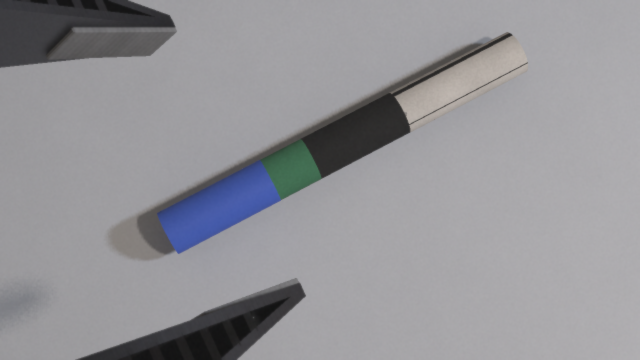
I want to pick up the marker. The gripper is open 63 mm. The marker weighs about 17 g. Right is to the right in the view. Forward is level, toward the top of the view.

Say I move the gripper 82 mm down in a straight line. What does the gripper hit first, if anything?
Nothing
